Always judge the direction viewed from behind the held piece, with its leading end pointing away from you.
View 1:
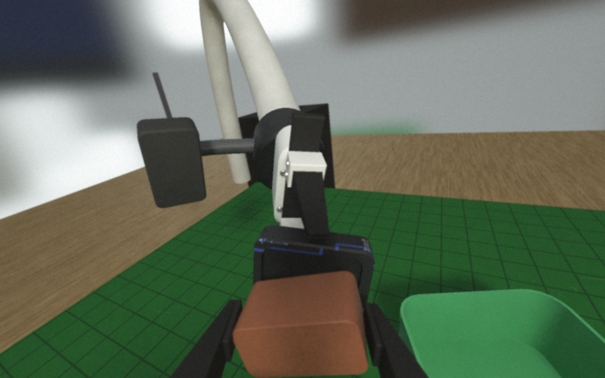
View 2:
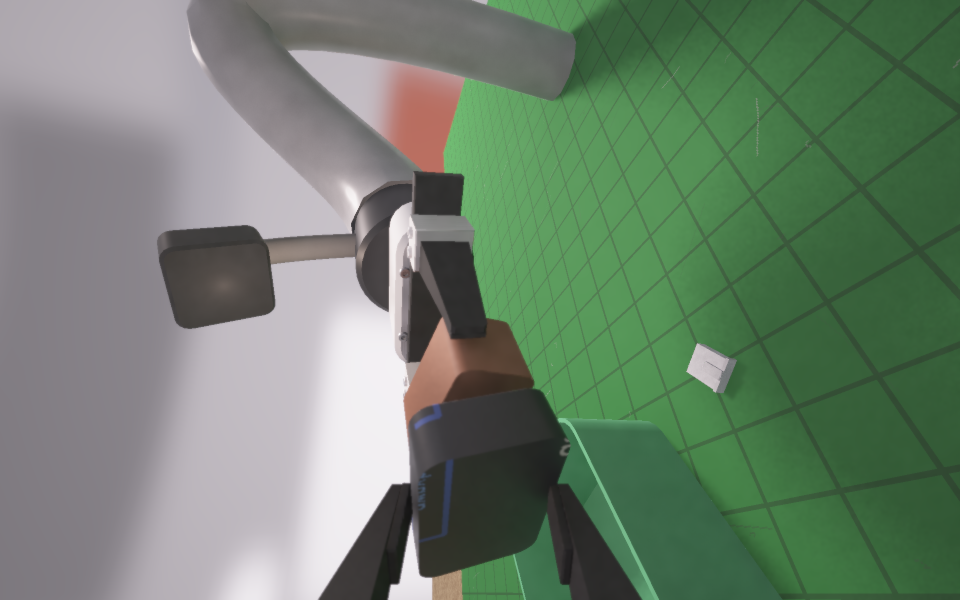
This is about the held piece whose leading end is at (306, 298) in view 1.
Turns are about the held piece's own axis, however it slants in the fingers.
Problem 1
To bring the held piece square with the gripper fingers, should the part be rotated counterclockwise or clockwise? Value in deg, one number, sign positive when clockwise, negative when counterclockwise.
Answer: +16
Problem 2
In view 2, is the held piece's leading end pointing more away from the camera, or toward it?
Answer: toward
